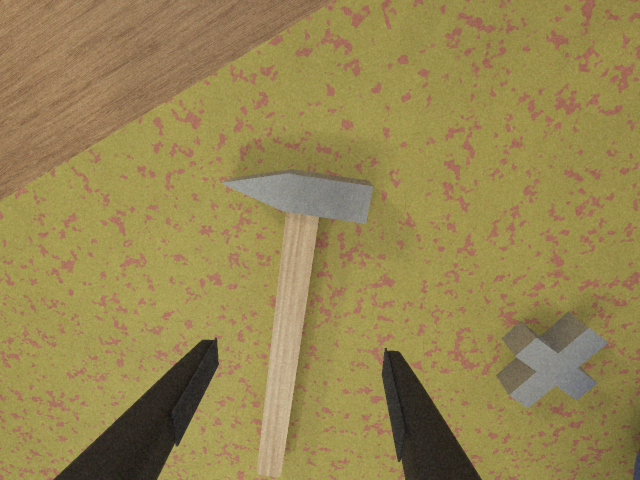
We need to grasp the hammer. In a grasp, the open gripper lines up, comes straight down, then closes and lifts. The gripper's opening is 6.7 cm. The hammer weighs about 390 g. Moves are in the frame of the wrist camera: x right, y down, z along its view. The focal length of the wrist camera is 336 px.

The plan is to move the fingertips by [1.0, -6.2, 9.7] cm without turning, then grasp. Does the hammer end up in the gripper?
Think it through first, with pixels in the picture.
Open fingertips: [275, 216] and [371, 221]
Their height above the table: 0.5 cm
Way in: clear.
The fingers overlap it by 1.9 cm from their tips.
Width at the pads: 5.3 cm
Once gripped, the pads press on it about 5° from head-on.
Weight: about 390 g
Center of mass: [306, 220], 1.3 cm horizontally from the middle of where it's gripped
The pads can hold that.
Answer: Yes.

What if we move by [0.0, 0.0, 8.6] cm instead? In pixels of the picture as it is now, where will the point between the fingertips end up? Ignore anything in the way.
[307, 311]

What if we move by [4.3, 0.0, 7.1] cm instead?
[376, 316]

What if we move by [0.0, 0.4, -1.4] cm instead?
[297, 381]

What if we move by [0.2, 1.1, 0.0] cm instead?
[305, 384]
